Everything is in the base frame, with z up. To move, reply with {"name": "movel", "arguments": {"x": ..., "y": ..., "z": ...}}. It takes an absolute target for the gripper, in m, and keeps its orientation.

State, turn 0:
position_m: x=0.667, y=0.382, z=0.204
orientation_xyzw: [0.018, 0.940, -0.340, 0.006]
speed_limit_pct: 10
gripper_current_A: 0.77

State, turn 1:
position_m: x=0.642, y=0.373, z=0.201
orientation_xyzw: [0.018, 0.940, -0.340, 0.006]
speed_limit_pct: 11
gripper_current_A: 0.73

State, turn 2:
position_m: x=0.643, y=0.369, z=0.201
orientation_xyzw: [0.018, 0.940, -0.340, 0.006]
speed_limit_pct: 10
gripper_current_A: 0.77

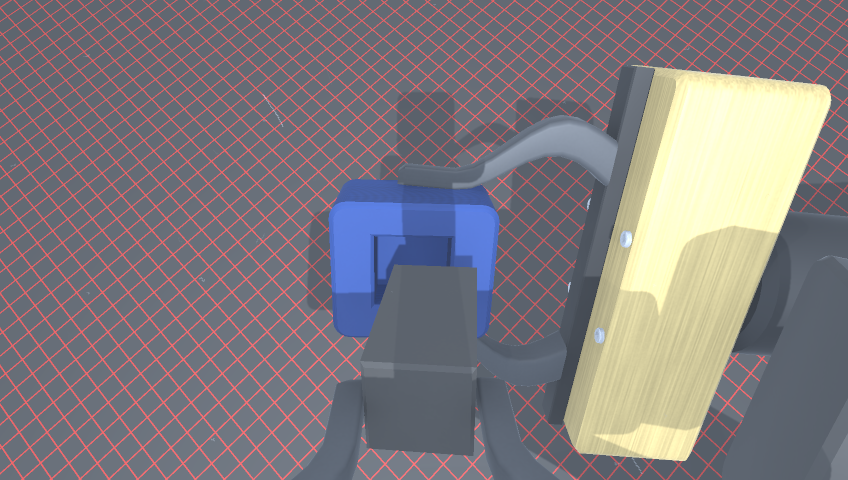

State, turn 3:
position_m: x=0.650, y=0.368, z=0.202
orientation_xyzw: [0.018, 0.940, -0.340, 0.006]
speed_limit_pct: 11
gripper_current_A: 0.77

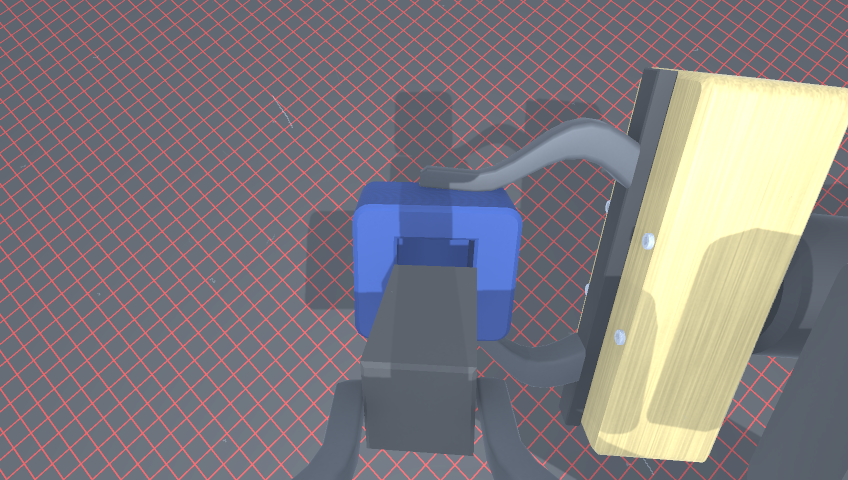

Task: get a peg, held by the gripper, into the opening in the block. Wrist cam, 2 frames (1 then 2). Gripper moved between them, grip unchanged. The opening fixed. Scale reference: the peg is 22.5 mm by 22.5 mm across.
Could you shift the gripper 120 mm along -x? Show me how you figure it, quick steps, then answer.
Now at x=0.650, y=0.368, z=0.202
Move by x=-0.120, y=0.000, z=0.000
x: 0.650 - 0.120 = 0.530
y: 0.368 + 0.000 = 0.368
z: 0.202 + 0.000 = 0.202
=> {"name": "movel", "arguments": {"x": 0.530, "y": 0.368, "z": 0.202}}
